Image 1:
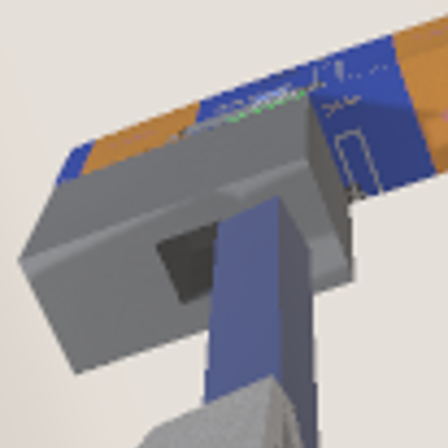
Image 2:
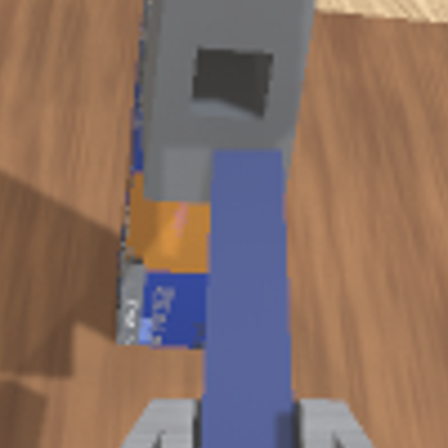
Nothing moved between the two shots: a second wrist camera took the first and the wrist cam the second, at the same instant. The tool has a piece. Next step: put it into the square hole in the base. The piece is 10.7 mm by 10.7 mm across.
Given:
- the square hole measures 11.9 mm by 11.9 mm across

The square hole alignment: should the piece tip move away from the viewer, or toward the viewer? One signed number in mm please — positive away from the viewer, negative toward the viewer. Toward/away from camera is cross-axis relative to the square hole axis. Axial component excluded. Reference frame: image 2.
-13.2

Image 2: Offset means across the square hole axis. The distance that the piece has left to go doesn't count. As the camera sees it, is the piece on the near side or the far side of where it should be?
the far side

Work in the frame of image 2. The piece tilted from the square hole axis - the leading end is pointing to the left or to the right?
right

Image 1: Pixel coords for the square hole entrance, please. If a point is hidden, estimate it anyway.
[201, 263]

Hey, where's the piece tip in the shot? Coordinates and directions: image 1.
[264, 235]

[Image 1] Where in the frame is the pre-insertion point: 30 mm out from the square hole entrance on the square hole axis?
[185, 346]

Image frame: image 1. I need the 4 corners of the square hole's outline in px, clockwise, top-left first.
[154, 243], [221, 219], [248, 282], [182, 304]

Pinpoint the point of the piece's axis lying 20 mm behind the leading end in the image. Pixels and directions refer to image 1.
[263, 297]

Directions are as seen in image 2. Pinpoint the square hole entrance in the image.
[231, 84]

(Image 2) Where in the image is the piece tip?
[247, 178]

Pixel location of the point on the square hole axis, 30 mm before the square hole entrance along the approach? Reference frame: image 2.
[245, 188]

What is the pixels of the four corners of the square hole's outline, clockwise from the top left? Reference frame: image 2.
[197, 47], [273, 53], [263, 119], [189, 114]

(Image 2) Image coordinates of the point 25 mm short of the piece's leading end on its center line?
[247, 272]

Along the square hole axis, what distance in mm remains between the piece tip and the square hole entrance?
7.0 mm

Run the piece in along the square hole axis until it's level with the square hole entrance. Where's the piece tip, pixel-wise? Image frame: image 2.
[244, 155]

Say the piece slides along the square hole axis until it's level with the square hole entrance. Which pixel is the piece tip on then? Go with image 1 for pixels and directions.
[265, 218]

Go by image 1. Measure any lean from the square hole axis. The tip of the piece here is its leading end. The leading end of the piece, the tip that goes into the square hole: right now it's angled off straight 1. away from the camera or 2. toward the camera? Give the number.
2

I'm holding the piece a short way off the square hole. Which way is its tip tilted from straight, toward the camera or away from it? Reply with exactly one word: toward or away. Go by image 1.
toward
